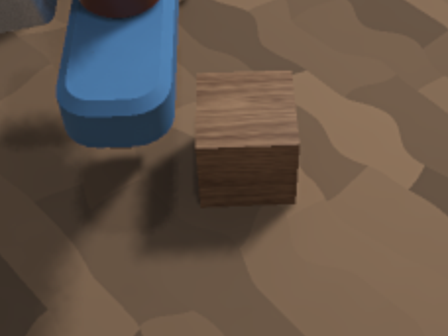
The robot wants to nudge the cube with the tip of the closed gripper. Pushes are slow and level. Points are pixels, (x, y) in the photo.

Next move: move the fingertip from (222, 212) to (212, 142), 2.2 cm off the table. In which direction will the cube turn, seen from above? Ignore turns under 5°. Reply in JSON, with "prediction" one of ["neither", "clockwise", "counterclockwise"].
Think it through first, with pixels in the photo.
In the photo, it goes mostly up.
The center of mass is at (246, 139). Projected to the push's height, it's at (246, 145).
The push's line passes left of the center of mass.
Pushing up, left of the center of mass, turns it clockwise.
Answer: {"prediction": "clockwise"}
